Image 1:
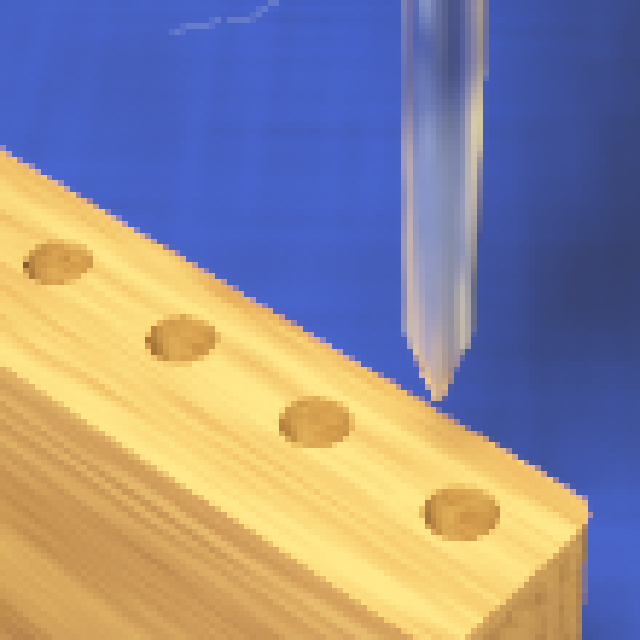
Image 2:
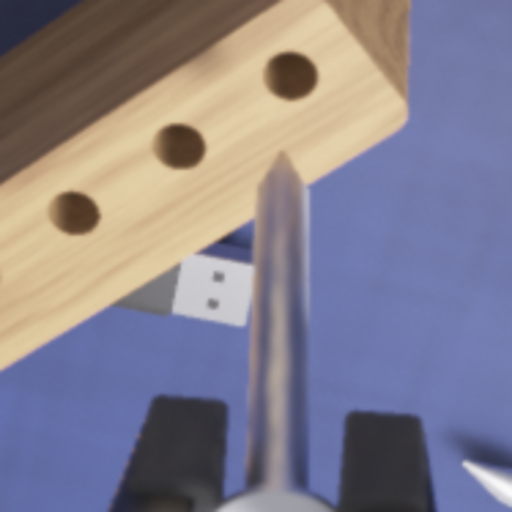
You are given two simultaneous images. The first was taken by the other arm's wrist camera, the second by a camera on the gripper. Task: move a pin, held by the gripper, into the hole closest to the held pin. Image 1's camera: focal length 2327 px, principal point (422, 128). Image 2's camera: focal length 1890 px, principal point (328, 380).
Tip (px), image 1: (437, 399)
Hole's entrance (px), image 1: (461, 513)
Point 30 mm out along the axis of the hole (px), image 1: (465, 252)
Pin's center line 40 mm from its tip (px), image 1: (445, 22)
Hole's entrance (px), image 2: (290, 76)
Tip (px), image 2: (282, 153)
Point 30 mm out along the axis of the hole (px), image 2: (273, 212)
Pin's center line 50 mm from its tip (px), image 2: (277, 432)
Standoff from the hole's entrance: 14.2 mm
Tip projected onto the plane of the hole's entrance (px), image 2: (290, 92)
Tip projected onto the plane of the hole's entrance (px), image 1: (436, 516)
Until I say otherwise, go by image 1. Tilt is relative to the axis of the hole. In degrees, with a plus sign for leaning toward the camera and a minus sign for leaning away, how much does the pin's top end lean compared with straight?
+3°
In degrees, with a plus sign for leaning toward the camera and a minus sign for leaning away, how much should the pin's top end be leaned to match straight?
-3°
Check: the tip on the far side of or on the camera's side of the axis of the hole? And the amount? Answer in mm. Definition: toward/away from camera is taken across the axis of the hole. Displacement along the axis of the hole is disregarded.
Camera's side, 0.5 mm
